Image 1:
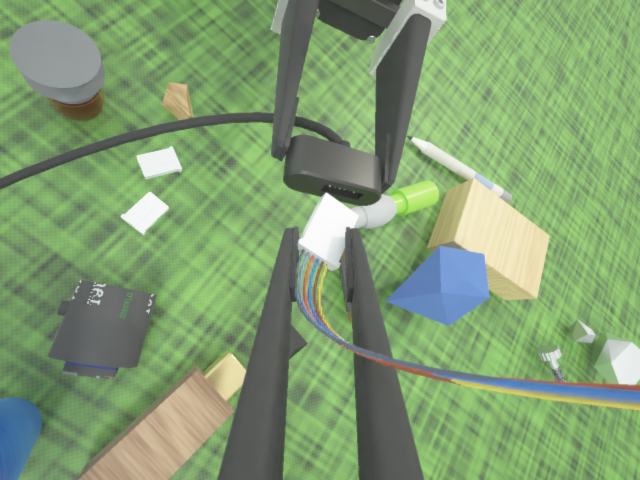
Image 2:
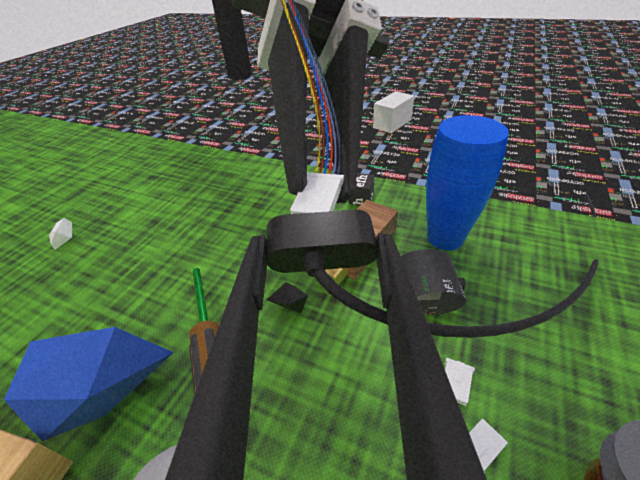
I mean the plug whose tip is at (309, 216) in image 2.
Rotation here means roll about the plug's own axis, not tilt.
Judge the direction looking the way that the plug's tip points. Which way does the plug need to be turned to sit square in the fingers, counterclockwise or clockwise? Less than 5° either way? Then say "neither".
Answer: Counterclockwise

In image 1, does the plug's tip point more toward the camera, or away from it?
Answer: Away

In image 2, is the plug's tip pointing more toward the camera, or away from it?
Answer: Toward
